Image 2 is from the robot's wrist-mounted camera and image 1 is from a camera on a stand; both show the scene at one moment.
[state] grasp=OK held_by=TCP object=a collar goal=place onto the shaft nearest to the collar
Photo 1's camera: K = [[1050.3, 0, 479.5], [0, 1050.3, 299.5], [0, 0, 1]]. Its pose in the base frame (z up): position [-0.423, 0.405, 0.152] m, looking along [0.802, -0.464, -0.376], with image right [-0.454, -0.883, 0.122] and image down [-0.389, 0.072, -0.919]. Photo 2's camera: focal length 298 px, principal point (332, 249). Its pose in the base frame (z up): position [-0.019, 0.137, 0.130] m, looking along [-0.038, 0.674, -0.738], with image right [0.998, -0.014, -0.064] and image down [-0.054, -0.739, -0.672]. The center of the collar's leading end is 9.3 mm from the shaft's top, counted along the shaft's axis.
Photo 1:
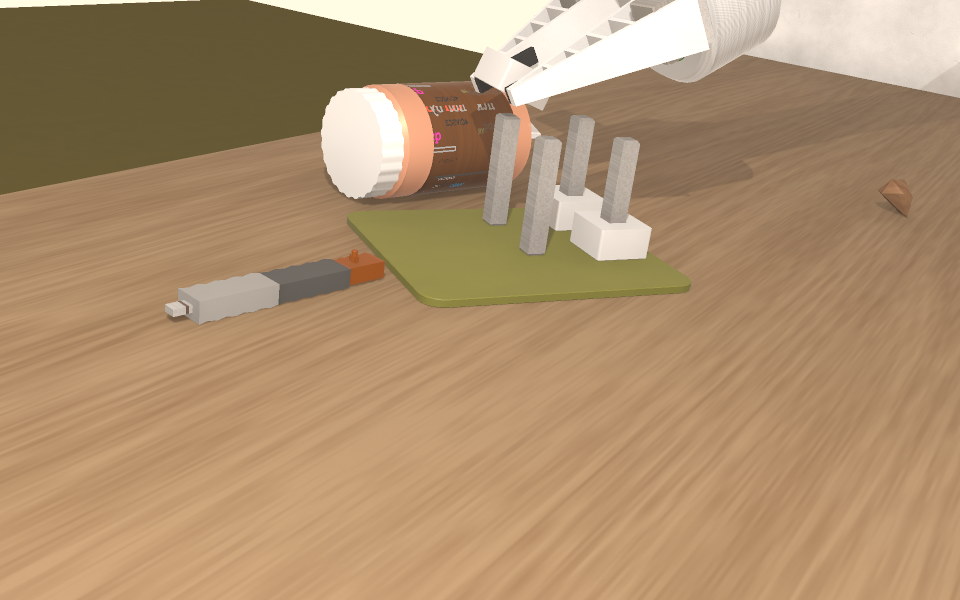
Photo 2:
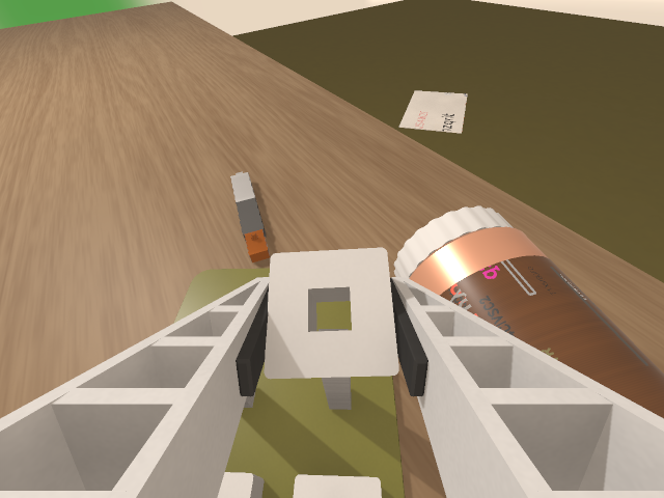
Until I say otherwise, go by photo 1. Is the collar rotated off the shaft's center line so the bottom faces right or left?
Left

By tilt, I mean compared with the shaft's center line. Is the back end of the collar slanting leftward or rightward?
It slants rightward.

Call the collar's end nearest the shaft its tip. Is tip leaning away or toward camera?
toward

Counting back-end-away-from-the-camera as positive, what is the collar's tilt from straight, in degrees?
9 degrees

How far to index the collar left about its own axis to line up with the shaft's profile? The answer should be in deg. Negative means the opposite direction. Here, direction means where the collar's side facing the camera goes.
2

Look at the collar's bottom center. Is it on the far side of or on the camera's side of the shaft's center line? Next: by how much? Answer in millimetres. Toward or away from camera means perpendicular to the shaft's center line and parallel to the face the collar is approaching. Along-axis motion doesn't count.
0 mm
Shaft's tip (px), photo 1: (508, 114)
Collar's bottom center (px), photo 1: (507, 93)
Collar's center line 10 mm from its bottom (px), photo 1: (517, 72)
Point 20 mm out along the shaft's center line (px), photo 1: (514, 69)
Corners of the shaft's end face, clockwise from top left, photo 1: (499, 112), (511, 113), (517, 116), (505, 116)
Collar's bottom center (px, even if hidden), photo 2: (334, 319)
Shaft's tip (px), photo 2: (332, 341)
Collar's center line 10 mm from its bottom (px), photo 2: (330, 312)
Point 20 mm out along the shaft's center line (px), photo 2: (326, 300)
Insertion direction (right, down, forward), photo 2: [0.06, 0.67, 0.74]
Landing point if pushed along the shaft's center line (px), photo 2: (336, 336)
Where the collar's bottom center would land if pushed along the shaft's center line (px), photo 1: (504, 114)
